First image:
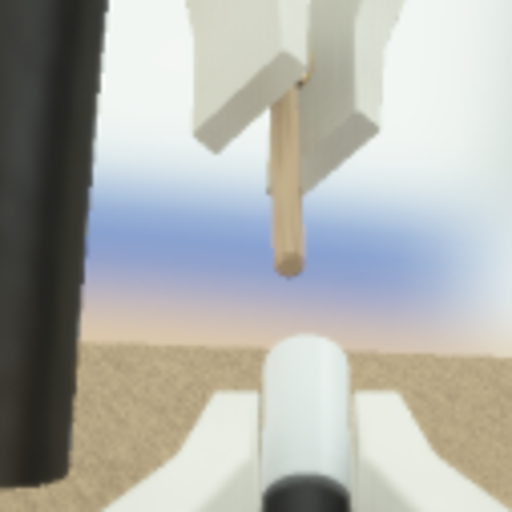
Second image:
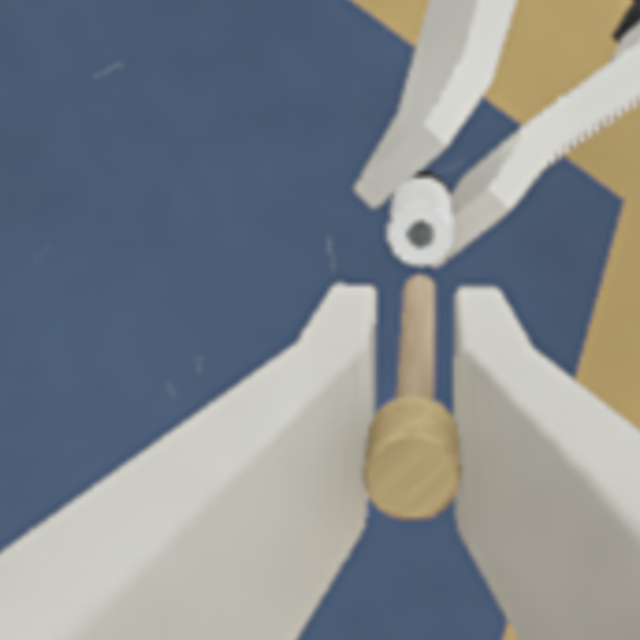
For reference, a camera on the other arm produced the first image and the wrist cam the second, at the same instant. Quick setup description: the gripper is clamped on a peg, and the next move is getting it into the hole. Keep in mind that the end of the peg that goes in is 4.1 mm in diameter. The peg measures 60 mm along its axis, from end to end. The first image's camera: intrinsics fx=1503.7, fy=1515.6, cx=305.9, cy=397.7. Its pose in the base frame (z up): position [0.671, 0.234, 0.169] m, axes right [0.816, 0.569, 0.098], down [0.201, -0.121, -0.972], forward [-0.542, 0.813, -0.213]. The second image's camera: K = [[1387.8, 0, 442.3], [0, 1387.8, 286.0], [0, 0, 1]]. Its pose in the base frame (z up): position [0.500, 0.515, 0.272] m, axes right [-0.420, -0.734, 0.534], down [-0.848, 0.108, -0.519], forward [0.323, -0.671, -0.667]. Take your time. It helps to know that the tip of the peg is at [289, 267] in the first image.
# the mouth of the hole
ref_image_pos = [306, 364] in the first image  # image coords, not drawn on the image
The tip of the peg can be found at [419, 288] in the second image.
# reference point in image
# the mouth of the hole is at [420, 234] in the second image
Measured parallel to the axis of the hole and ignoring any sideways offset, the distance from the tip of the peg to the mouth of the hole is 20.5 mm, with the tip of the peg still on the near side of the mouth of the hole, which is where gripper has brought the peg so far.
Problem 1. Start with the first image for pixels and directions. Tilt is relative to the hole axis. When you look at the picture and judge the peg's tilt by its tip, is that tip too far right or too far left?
The tip is too far right.
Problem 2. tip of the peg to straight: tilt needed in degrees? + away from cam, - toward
+2°
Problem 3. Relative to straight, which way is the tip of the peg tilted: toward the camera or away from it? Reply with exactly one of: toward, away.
toward
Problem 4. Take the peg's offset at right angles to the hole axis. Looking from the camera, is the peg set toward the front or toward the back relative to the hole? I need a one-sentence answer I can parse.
It is set toward the back.
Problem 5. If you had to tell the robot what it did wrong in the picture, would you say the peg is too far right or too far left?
I'd say it's too far left.
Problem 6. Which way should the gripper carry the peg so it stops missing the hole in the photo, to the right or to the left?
It should carry it to the right.
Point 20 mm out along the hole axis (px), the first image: [306, 255]
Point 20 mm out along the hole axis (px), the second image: [420, 265]
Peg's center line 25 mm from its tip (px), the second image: [416, 352]
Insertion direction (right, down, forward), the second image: [-0.01, -0.25, 0.97]
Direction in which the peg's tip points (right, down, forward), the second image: [0.00, -0.30, 0.95]
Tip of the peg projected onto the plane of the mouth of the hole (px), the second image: [420, 254]
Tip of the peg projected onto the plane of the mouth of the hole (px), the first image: [288, 378]
